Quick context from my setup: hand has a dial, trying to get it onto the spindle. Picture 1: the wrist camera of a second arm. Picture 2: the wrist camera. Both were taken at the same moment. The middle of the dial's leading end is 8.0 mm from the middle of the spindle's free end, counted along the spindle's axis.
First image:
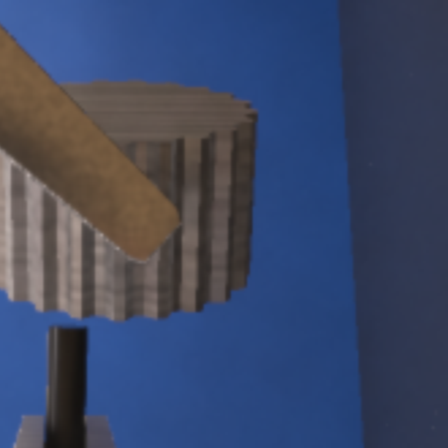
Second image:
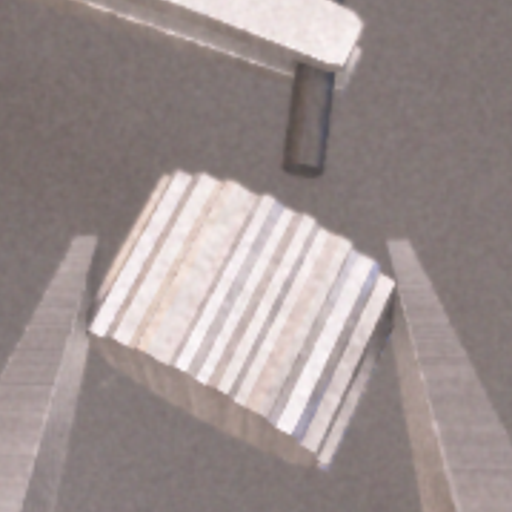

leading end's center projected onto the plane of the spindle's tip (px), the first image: (116, 328)
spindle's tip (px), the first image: (68, 326)
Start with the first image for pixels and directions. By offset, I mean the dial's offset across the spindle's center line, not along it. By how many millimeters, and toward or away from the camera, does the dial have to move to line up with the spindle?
1.9 mm away from the camera.
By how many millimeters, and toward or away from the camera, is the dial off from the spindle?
1.9 mm toward the camera.
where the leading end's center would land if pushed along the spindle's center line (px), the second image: (288, 184)
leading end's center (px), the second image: (280, 244)
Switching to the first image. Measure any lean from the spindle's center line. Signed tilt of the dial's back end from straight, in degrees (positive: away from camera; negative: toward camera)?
-19°
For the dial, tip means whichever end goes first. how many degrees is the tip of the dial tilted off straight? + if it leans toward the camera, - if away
-19°
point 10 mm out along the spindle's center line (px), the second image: (292, 247)
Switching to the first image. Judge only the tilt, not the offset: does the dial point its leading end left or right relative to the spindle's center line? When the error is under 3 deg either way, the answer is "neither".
neither
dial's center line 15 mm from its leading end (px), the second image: (226, 349)
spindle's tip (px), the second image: (302, 170)
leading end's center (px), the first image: (118, 269)
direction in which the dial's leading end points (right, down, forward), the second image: [0.46, -0.81, 0.37]
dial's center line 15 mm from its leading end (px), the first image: (119, 161)
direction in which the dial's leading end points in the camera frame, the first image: [0.01, 0.94, 0.34]
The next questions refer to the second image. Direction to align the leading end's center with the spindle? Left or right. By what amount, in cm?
0.16 cm right
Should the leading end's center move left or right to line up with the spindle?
right
